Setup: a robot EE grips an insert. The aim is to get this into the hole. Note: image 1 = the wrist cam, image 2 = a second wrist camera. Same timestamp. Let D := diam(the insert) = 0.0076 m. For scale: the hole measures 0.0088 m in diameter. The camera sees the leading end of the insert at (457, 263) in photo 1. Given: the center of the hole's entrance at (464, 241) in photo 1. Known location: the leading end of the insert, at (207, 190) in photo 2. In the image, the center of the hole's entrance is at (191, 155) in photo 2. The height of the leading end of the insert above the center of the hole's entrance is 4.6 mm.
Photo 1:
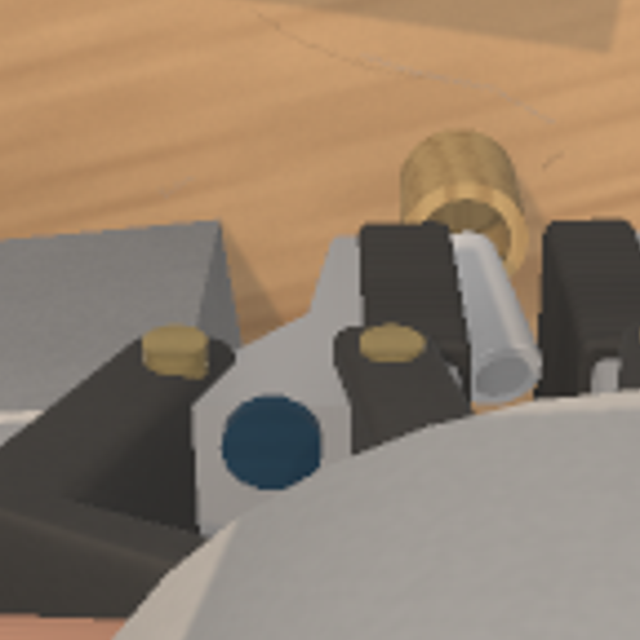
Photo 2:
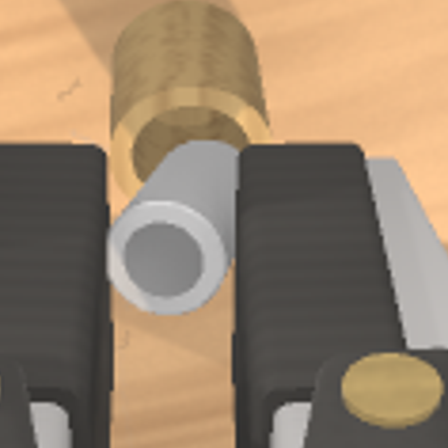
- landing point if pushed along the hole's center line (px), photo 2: (204, 155)
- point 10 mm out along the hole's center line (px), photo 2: (196, 235)
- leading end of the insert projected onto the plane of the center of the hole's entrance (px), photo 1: (454, 241)
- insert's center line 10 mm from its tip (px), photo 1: (487, 339)
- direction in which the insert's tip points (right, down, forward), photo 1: [-0.23, -0.54, 0.81]
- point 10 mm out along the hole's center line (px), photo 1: (470, 289)
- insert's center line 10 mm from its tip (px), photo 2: (178, 235)
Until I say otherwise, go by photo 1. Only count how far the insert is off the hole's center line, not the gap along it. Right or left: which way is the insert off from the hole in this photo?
It's off to the left.
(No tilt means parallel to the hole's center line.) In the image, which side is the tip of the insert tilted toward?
Left
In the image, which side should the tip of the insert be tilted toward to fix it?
Right
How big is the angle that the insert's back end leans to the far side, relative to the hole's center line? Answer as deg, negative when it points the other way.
+19
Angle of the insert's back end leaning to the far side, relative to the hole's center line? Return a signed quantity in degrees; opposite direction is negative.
+19
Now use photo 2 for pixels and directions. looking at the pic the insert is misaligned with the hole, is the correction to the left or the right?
to the left
